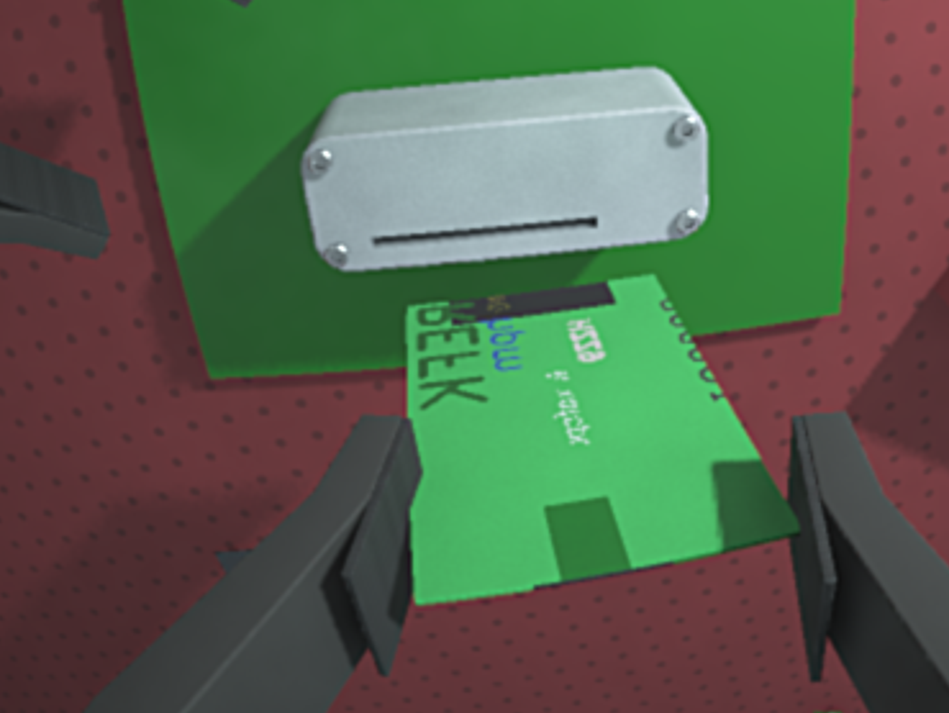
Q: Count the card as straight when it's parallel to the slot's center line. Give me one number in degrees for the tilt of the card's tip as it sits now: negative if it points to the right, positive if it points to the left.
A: +3°
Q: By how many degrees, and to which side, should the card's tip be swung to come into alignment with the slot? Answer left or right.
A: 3 degrees, right
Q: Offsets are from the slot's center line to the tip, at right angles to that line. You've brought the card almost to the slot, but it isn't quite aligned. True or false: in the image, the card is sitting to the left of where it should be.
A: False
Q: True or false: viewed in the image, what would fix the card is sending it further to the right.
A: False
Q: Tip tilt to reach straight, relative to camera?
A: 2° toward the camera.
